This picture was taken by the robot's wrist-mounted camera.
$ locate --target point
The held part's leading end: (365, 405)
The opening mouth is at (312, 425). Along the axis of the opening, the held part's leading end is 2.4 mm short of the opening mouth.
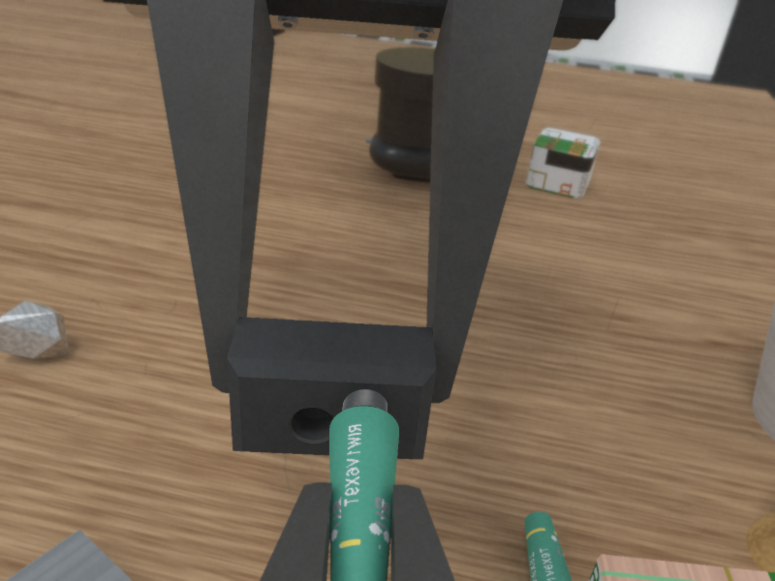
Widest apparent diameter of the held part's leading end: 42 px
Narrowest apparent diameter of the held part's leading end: 30 px
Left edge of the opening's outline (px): (290, 424)
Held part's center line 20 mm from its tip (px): (362, 491)
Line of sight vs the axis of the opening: 44°
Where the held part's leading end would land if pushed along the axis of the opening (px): (365, 396)
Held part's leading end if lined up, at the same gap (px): (312, 434)
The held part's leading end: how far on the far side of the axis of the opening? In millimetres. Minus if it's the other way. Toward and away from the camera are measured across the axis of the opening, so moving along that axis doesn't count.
-8.4
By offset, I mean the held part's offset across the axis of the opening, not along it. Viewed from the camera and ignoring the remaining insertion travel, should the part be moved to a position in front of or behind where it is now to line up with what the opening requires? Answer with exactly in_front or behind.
behind
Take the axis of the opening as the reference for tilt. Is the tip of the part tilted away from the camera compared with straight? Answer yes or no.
no
